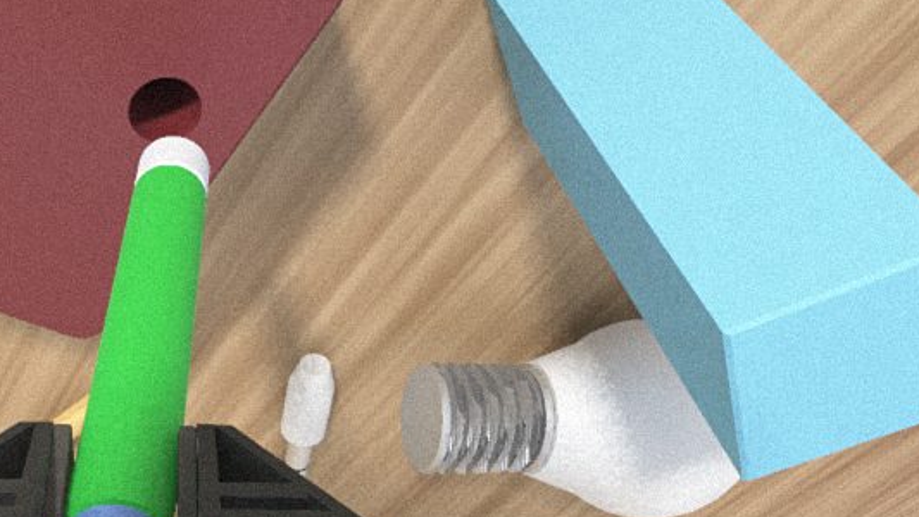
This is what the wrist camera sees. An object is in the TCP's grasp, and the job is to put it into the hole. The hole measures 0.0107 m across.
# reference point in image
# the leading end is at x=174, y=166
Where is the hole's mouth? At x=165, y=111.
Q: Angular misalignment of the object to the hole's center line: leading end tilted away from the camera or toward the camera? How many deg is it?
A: 10° away
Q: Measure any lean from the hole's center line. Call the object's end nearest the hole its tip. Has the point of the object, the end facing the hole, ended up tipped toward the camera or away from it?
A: Away from it
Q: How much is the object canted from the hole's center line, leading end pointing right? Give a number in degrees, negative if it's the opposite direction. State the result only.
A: 9
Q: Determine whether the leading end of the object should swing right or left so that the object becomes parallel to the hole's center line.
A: Left
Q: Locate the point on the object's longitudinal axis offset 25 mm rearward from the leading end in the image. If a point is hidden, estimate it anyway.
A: x=158, y=266
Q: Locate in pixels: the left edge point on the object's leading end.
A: x=147, y=169
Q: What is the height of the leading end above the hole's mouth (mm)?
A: 12.9
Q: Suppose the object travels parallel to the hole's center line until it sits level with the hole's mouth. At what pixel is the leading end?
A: x=165, y=113
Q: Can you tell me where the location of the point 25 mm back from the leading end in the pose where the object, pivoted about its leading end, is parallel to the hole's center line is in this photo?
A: x=197, y=290
